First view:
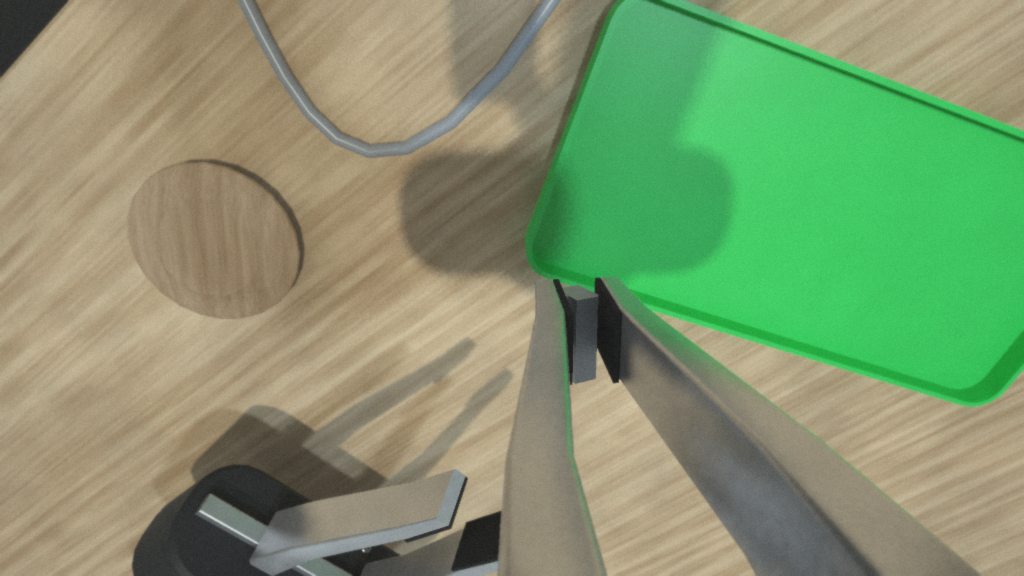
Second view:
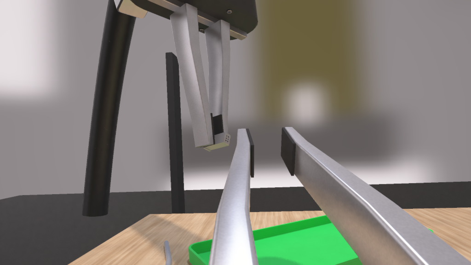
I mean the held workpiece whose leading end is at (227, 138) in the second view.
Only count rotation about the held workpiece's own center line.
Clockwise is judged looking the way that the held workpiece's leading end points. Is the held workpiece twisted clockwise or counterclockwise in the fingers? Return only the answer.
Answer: Counterclockwise
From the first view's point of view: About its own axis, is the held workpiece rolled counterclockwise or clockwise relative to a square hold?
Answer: Counterclockwise
